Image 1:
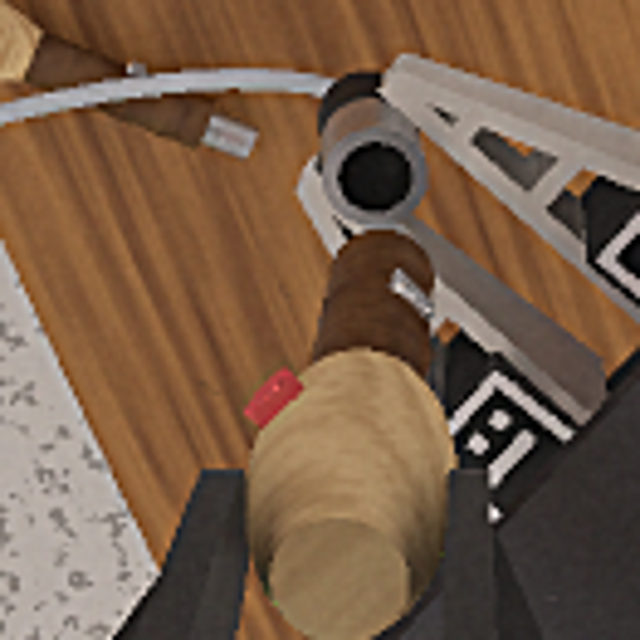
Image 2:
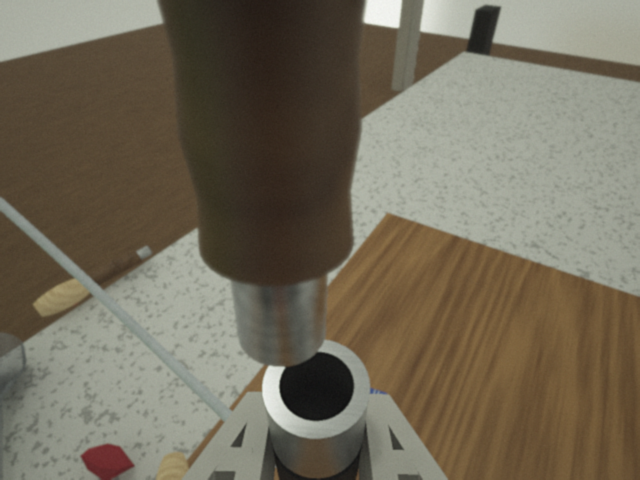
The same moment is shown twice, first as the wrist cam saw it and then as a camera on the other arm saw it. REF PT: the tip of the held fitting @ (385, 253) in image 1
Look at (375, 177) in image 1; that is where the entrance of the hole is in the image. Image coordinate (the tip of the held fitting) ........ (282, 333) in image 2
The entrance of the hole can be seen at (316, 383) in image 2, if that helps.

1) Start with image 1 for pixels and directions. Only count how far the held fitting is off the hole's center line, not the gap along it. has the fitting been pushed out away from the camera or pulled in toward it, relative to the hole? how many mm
pushed out away from the camera, 4.1 mm
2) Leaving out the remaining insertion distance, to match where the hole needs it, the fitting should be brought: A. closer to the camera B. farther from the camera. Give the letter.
A
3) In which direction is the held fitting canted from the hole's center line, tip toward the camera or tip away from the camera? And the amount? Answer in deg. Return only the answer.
away, 6°
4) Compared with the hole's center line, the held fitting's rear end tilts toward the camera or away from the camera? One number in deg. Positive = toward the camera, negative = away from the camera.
6
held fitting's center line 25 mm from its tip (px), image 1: (375, 325)
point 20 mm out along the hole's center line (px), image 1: (384, 241)
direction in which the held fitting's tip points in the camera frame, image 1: [0.00, -0.40, 0.92]
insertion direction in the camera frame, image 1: [-0.09, -0.48, 0.87]
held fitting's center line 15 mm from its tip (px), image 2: (274, 174)
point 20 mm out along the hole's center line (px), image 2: (314, 255)
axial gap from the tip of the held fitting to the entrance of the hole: 13.4 mm
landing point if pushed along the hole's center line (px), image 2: (290, 408)
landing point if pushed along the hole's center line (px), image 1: (379, 210)
